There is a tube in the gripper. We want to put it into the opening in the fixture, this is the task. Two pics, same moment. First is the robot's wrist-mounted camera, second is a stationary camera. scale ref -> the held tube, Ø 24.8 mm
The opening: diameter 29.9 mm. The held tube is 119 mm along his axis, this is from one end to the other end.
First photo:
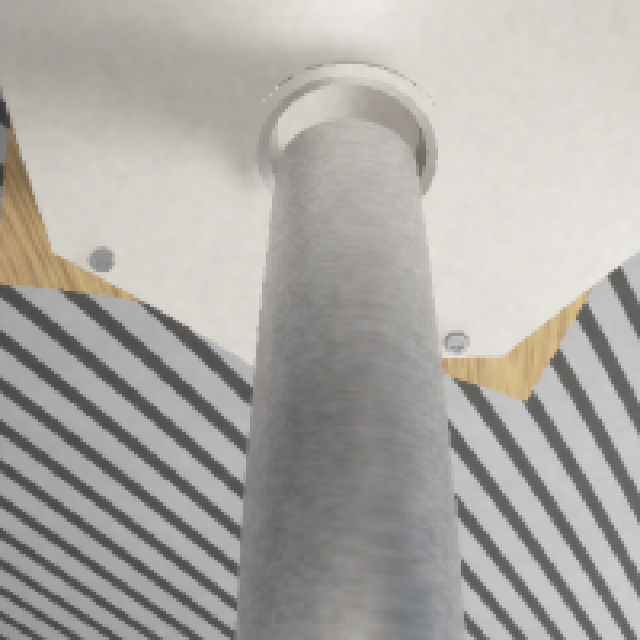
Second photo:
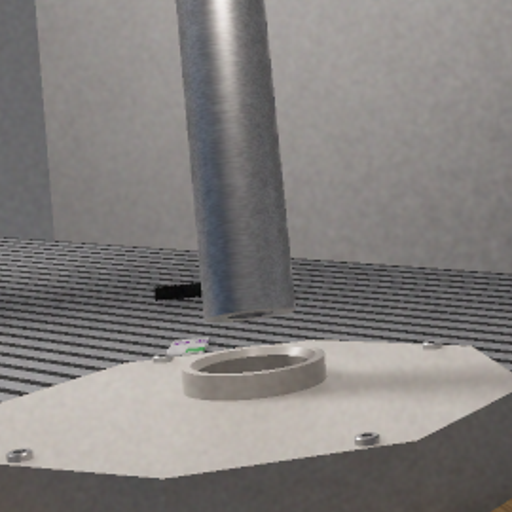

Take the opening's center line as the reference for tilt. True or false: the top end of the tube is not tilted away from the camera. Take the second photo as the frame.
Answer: False

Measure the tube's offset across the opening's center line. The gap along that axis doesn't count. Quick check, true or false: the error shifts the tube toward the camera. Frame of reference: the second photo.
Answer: False

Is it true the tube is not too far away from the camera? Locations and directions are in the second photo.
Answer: No
